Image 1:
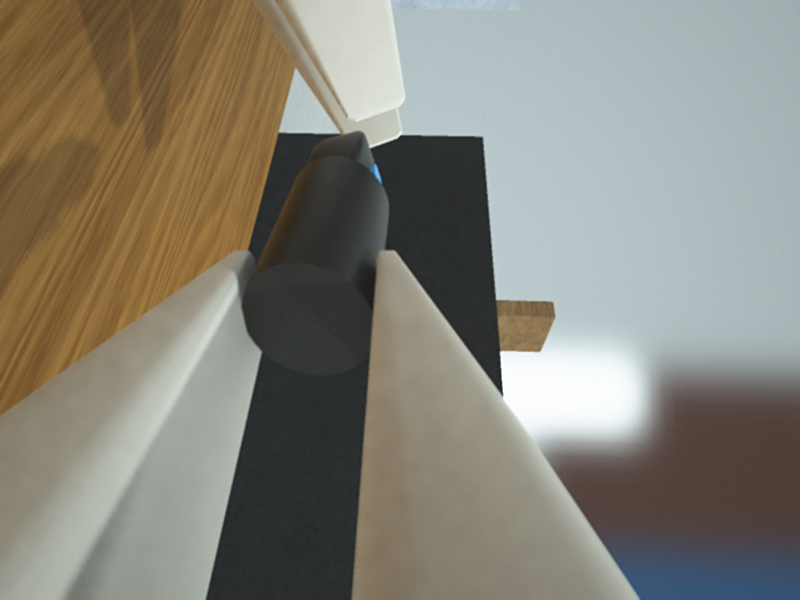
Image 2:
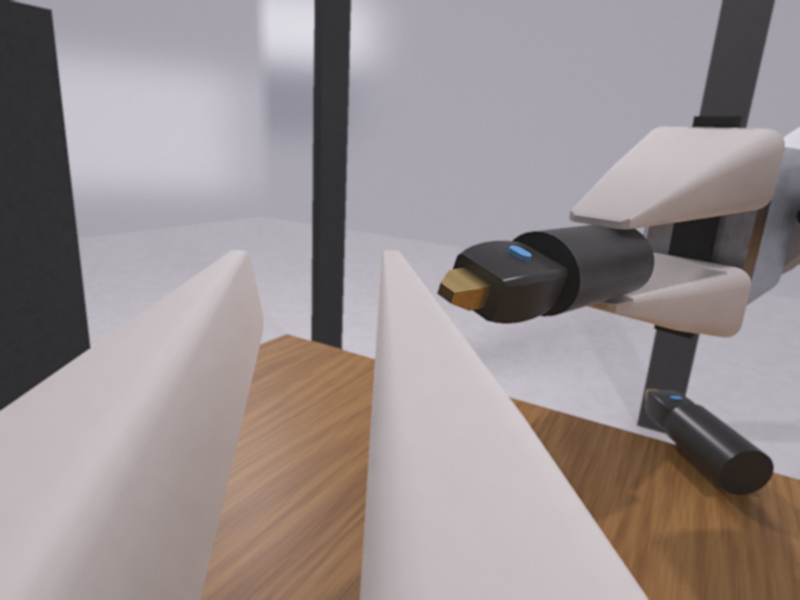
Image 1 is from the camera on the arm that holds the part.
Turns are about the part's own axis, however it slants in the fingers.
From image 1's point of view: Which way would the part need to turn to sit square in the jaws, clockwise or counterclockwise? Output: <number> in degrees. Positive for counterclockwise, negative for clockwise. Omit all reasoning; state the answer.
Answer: -16
